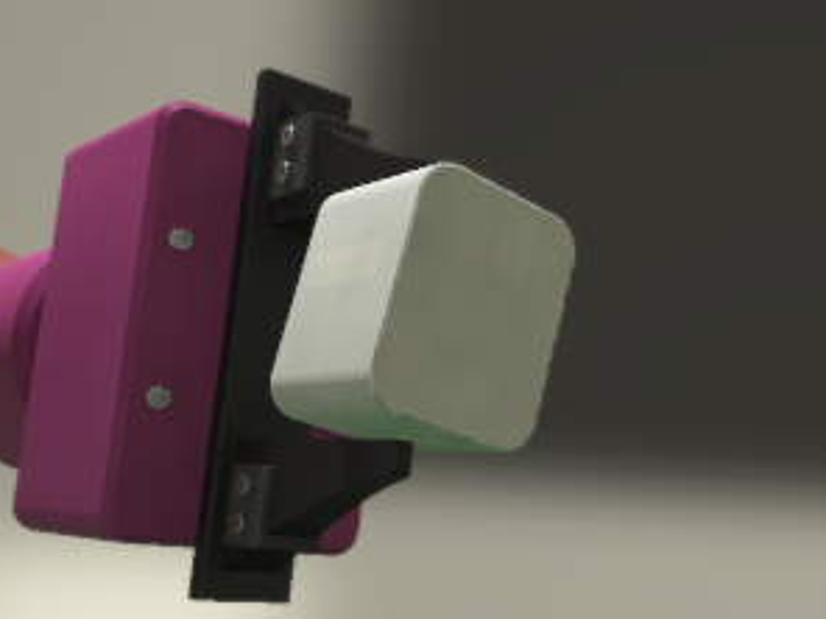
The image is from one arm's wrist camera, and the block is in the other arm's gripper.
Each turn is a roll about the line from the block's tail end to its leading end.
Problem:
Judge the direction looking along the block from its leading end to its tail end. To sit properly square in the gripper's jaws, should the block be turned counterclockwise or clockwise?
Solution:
Counterclockwise
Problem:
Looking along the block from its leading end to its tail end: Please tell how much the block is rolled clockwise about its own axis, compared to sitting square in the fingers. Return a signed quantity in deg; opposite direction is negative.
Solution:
9
